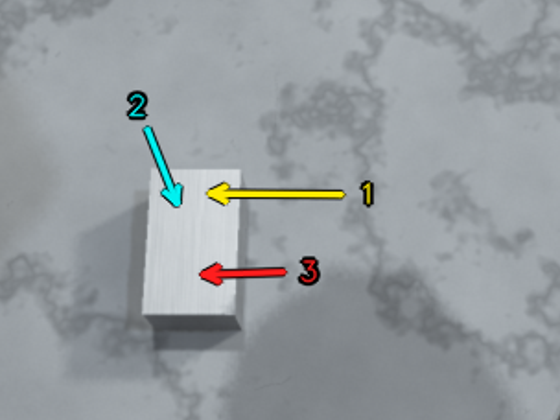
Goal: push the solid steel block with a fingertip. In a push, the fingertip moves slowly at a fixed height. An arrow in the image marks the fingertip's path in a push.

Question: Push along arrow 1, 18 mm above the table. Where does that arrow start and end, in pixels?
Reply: From [341, 194] to [210, 193]

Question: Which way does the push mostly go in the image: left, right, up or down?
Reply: left

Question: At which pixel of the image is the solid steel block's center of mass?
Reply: [197, 250]

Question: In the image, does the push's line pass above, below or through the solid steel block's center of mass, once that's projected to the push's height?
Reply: Above it

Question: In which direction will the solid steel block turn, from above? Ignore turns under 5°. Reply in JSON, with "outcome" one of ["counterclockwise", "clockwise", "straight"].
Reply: {"outcome": "counterclockwise"}
